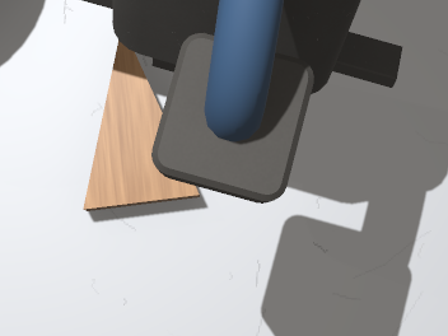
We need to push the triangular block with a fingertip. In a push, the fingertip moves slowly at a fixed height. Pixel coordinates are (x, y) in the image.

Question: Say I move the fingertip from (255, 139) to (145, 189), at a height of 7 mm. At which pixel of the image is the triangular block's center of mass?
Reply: (136, 143)

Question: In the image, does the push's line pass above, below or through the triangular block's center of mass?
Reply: Below it

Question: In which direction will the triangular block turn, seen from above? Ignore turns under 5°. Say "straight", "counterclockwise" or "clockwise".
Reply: clockwise
